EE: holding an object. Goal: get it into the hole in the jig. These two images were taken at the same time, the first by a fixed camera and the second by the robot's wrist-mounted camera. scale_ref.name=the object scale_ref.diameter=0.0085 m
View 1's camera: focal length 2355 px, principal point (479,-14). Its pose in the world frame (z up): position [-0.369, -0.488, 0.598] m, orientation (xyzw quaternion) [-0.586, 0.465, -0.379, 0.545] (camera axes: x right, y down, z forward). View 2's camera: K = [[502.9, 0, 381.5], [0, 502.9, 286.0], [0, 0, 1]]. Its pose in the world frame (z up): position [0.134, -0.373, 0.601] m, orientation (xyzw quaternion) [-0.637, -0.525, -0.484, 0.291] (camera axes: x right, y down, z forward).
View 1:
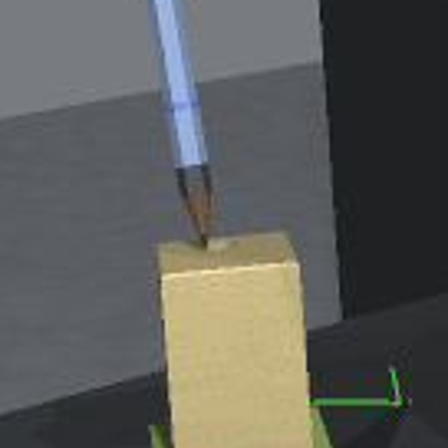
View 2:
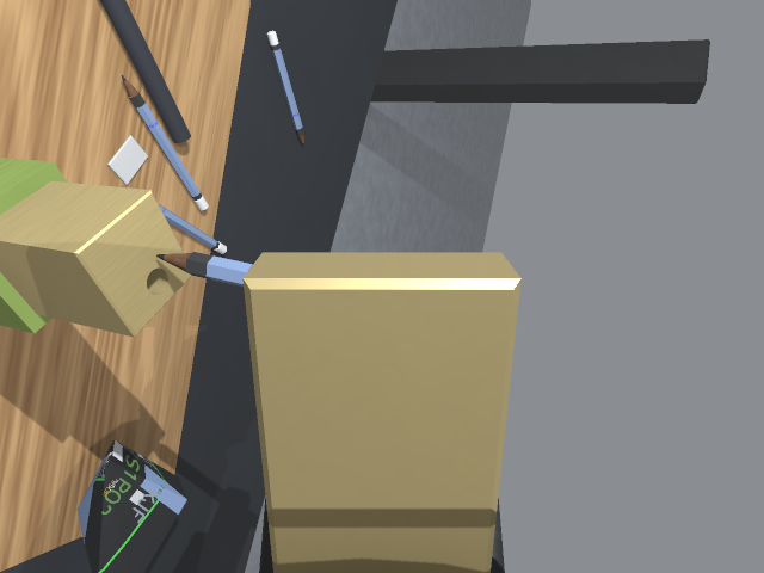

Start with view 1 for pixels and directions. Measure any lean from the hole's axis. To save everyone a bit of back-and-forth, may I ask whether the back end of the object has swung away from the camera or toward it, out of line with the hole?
Away
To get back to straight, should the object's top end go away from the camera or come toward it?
Toward
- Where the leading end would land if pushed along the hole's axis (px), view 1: (206,254)
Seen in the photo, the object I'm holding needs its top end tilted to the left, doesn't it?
No
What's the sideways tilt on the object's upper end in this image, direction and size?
Left, 5°
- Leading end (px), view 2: (157,255)
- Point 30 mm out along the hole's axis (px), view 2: (225,293)
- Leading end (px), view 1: (205,247)
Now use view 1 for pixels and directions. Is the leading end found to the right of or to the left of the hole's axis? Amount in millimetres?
3.5 mm left
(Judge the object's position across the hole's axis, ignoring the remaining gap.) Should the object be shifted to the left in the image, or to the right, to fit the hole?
It should be shifted to the right.
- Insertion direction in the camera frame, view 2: [-0.92, -0.14, 0.36]
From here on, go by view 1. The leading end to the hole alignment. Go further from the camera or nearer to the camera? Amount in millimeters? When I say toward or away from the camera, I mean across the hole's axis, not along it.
9.2 mm further
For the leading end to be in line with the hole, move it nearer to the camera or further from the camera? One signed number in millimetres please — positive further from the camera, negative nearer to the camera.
9.2
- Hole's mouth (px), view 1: (219,245)
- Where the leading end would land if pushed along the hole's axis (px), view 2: (153,255)
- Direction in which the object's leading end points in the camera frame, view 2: [-0.96, -0.20, 0.19]
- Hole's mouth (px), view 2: (157,281)
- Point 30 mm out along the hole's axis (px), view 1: (210,132)
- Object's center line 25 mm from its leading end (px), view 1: (189,151)
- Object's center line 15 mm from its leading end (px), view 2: (195,264)
